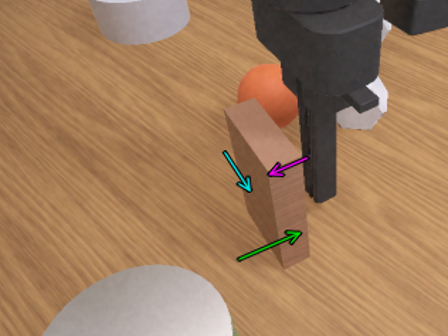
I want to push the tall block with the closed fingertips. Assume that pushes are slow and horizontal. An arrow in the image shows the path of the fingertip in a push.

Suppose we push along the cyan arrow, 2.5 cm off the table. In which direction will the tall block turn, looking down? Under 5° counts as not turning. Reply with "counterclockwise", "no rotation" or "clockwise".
no rotation
